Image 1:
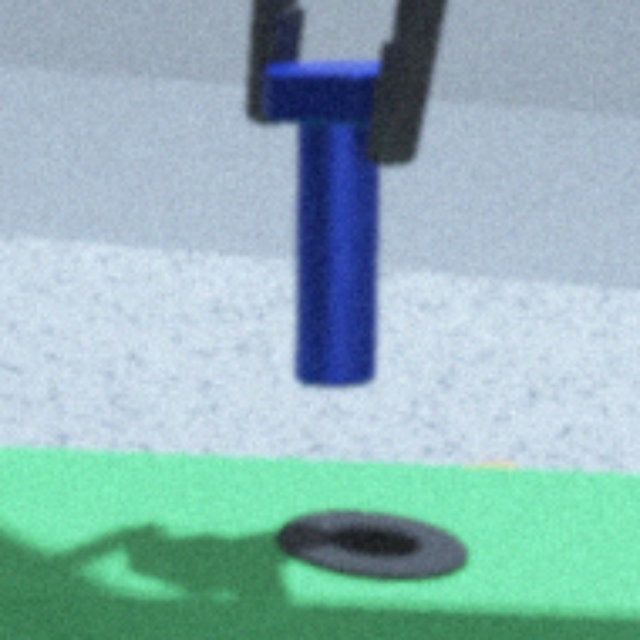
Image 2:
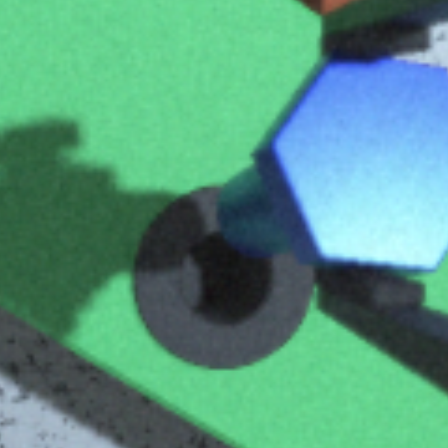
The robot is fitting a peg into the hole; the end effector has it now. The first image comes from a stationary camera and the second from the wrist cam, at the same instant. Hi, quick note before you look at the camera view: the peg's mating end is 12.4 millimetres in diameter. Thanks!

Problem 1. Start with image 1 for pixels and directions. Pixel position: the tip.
(335, 382)
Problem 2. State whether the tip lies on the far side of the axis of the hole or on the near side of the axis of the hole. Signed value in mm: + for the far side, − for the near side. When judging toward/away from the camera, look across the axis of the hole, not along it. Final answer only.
+7.3
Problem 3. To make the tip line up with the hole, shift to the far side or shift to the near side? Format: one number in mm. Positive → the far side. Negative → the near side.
-7.3
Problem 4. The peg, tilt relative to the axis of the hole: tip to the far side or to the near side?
near side
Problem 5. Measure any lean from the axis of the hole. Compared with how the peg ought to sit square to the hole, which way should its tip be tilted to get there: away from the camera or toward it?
Away from the camera
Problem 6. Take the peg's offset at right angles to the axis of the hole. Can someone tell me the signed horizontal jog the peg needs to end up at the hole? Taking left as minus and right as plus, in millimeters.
+8.7 mm
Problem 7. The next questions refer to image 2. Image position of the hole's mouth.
(226, 278)
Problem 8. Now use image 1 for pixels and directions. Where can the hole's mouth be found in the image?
(372, 540)
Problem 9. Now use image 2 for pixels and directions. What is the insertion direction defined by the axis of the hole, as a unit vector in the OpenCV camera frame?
[-0.21, -0.01, 0.98]
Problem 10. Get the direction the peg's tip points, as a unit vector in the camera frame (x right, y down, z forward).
[-0.21, 0.16, 0.96]
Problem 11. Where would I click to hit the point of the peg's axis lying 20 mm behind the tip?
(304, 194)
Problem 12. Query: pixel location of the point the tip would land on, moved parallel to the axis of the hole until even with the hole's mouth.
(221, 204)
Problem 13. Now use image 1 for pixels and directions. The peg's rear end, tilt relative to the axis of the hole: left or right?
left
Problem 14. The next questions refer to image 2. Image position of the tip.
(259, 213)
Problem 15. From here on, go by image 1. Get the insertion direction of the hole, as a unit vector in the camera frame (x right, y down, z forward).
[-0.03, 0.91, 0.41]
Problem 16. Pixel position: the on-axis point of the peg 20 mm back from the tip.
(337, 250)
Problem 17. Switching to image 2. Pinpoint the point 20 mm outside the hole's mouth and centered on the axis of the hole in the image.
(261, 293)
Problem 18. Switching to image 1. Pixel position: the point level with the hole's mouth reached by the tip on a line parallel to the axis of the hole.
(317, 518)
